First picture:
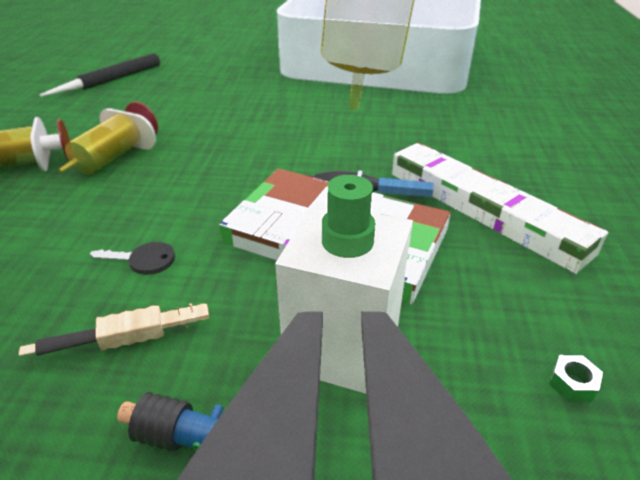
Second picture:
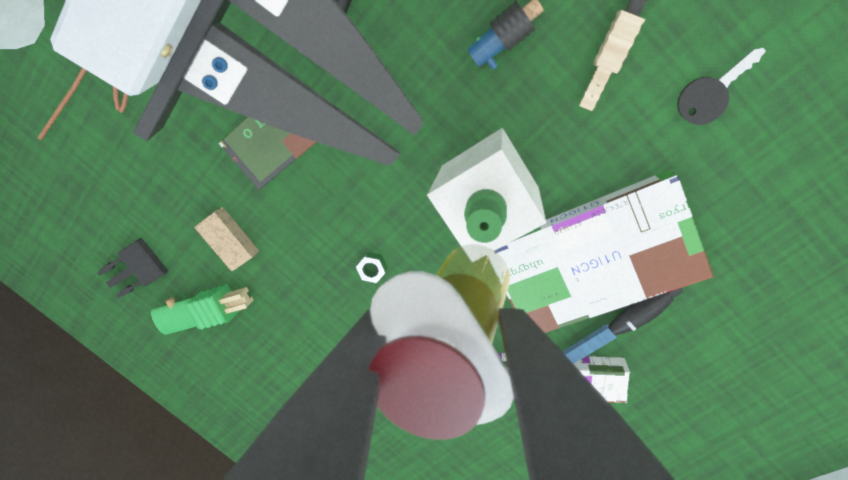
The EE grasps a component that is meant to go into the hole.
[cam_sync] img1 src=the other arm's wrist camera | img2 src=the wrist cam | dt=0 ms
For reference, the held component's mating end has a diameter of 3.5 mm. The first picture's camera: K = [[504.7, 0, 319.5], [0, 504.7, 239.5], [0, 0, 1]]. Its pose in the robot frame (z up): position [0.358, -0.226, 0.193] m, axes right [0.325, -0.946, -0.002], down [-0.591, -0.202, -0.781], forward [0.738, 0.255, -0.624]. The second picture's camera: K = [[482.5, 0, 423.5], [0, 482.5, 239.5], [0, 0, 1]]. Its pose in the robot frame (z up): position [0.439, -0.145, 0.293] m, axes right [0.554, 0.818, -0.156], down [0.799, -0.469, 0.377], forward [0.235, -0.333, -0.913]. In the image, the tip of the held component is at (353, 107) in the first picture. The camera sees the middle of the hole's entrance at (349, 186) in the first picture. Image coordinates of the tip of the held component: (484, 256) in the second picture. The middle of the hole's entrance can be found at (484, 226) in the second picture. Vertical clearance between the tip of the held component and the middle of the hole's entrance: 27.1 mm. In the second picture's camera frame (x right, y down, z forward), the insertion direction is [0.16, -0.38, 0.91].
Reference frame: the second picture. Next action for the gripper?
Swing the component's back end 8° right, pivoting on its leading end. Shift the component 1.5 mm left and 1.4 mm to the near side. Then push it straight in.
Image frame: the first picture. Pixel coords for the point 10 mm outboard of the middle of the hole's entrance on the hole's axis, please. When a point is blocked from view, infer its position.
(351, 160)
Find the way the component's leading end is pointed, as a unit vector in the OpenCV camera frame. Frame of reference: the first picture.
[-0.08, 0.71, 0.70]
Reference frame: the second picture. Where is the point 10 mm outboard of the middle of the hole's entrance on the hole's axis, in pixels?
(483, 235)
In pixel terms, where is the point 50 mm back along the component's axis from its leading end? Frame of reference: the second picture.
(452, 327)
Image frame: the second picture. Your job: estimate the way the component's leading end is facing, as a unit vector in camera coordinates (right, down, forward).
[0.29, -0.37, 0.88]
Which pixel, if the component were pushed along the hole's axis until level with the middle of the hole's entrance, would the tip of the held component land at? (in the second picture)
(487, 229)
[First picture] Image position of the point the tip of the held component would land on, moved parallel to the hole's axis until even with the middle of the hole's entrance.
(350, 183)
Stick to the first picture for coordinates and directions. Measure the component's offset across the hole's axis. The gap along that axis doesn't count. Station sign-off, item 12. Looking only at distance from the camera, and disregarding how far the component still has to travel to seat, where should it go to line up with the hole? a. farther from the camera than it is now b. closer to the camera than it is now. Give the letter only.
b
